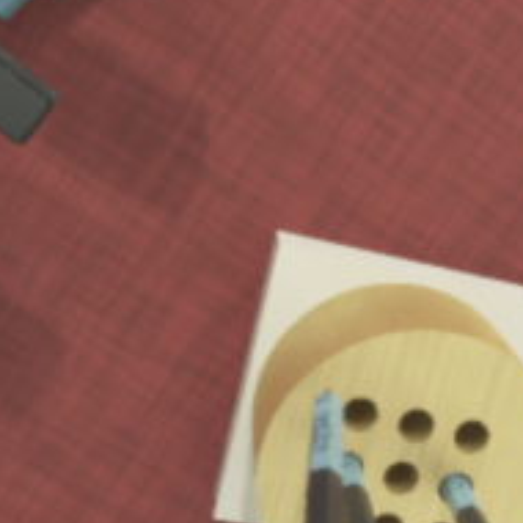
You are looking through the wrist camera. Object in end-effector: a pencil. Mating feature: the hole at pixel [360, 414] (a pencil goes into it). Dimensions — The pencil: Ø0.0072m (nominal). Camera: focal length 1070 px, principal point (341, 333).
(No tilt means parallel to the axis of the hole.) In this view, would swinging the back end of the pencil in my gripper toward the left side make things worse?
Yes
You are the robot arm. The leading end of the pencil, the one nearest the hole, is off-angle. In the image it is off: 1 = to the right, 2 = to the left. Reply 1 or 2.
1
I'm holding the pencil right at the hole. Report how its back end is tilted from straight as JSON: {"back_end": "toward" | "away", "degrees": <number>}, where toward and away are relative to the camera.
{"back_end": "toward", "degrees": 4}
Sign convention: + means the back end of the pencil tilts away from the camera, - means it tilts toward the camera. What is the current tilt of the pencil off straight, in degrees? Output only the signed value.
-4
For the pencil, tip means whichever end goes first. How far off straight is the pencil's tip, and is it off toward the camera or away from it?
4°, away from the camera
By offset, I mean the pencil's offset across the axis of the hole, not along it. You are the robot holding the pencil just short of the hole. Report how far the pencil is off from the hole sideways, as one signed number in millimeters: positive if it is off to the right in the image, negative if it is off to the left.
-6 mm
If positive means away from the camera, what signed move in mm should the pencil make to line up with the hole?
+10 mm
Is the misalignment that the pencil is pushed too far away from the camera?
No
